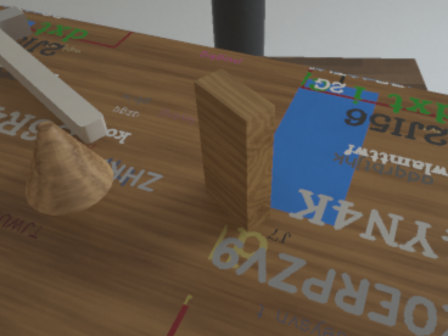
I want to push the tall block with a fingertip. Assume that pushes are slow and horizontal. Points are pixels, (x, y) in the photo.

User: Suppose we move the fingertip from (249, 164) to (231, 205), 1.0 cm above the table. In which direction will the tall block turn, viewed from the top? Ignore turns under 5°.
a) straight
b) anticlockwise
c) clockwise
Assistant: b
